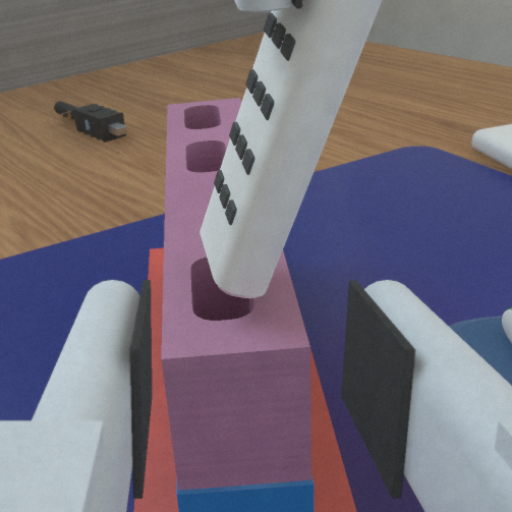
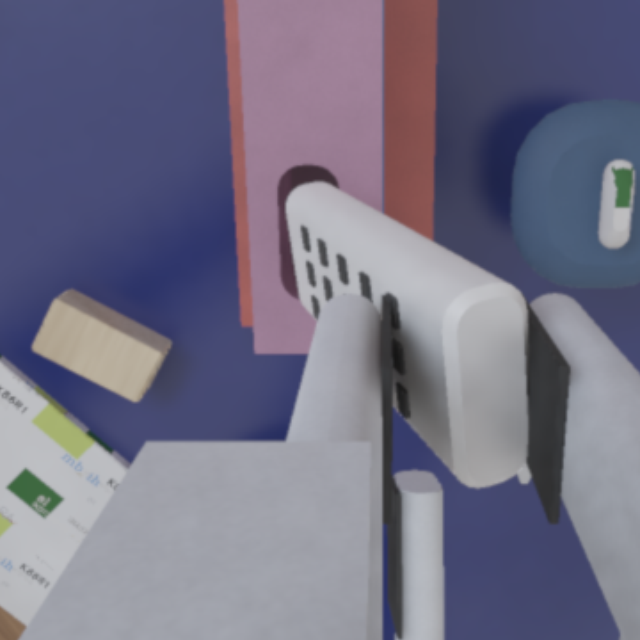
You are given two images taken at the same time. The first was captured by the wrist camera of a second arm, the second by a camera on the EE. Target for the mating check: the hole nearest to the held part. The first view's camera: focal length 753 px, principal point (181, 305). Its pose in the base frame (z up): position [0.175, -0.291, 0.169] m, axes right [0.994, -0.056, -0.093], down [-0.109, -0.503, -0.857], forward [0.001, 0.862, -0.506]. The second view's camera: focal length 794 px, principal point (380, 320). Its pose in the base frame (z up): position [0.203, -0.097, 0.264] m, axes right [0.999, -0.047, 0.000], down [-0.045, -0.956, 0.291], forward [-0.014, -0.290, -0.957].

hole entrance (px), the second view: (309, 234)
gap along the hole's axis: 6 mm
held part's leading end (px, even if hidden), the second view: (318, 248)
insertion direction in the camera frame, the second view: [0.00, -0.29, 0.96]
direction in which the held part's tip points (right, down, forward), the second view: [-0.35, -0.32, 0.88]
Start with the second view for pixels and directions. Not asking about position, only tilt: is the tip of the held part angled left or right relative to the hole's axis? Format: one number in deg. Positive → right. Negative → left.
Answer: -21
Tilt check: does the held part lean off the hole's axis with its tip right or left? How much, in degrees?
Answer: left, 21°
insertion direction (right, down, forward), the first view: [0.09, 0.86, 0.51]
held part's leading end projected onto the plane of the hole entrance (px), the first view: (231, 288)
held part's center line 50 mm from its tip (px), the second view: (400, 316)
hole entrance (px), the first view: (221, 285)
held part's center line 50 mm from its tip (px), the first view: (303, 58)
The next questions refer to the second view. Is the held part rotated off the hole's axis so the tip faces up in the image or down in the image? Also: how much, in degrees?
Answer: up, 3°
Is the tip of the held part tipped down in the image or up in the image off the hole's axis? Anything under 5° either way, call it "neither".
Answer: neither
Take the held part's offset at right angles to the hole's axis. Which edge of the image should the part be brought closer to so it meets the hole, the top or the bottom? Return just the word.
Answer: top
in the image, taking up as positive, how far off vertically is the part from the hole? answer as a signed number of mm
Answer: -2 mm
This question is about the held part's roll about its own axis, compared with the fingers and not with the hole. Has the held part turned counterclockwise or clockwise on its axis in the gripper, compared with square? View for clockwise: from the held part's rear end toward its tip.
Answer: counterclockwise
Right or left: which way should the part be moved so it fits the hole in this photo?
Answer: left
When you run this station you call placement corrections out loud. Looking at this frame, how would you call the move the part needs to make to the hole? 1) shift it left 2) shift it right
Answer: 1
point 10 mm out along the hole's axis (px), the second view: (305, 242)
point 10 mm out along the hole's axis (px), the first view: (218, 248)
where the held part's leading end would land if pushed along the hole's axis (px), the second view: (320, 242)
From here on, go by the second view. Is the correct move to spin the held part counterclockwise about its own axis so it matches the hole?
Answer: no
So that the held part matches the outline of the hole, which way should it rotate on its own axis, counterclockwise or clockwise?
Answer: clockwise
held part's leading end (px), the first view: (229, 264)
